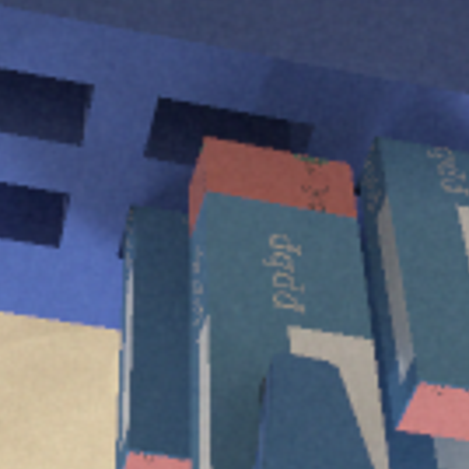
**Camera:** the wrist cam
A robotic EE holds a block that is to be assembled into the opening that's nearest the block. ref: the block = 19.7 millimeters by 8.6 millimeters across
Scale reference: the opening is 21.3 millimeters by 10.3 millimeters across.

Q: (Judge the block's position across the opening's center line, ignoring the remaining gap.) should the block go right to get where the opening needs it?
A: no
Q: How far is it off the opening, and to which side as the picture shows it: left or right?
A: 5.2 mm to the right
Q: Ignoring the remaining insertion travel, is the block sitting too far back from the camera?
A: Yes.
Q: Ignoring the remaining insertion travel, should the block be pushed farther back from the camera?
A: No.
